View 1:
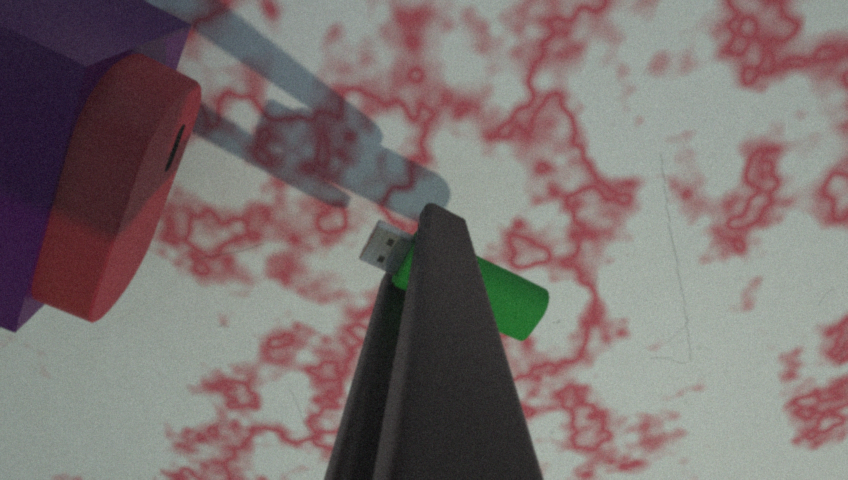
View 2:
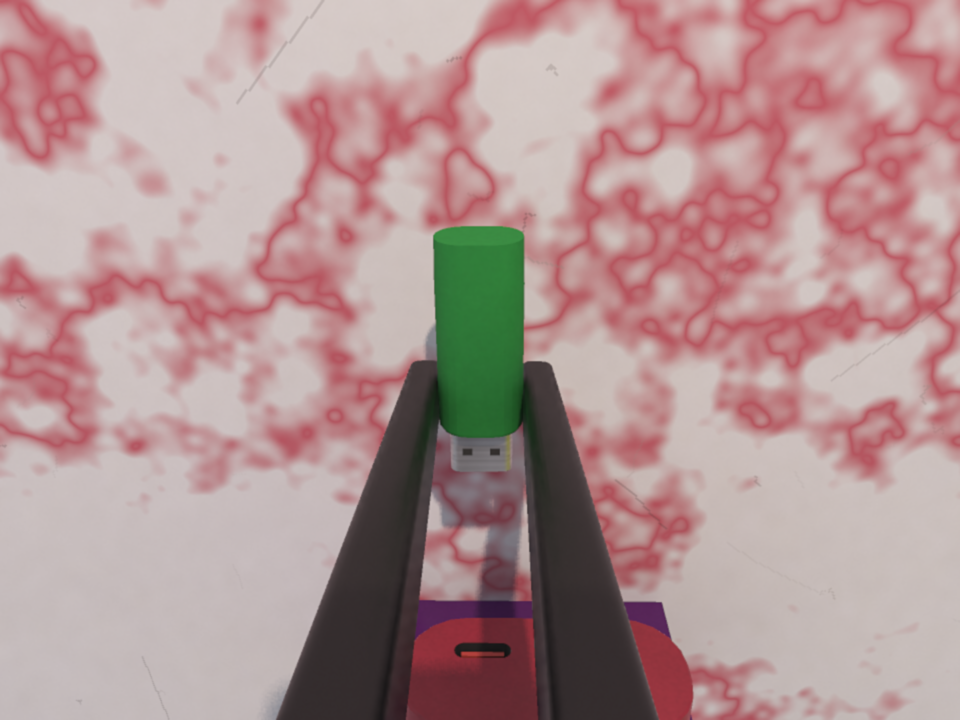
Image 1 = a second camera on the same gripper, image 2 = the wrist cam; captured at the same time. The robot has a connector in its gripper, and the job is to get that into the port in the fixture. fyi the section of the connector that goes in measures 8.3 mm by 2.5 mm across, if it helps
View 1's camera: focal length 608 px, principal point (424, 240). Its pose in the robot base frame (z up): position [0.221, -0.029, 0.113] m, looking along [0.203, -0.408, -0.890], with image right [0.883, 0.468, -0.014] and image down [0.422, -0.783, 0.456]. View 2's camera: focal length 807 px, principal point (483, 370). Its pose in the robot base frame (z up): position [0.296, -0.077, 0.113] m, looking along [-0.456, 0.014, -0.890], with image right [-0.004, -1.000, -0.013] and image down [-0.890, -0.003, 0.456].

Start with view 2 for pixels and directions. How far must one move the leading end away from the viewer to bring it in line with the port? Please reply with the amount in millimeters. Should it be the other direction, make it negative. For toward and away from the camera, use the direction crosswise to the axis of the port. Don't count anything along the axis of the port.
0.1
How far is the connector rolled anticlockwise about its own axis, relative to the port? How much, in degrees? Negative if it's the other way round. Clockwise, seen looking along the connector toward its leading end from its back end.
0
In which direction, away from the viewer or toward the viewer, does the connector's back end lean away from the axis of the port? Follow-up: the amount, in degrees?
0°
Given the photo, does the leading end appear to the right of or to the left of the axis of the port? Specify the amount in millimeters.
0.0 mm
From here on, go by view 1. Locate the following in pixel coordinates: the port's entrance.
(174, 148)
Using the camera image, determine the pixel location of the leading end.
(368, 239)
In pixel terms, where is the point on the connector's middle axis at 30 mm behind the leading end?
(519, 308)
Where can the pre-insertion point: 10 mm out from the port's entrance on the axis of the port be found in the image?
(234, 176)
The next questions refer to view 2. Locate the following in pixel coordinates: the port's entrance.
(482, 650)
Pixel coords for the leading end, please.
(481, 467)
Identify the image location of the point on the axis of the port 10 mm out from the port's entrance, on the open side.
(482, 601)
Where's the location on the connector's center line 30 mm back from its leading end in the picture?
(478, 257)
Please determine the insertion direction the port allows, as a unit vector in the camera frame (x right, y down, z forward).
[0.00, 0.89, 0.46]
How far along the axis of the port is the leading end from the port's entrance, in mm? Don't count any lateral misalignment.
34.1 mm
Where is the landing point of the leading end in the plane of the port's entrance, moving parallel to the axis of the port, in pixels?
(482, 650)
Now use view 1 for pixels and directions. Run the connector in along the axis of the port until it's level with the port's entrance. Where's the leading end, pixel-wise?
(174, 148)
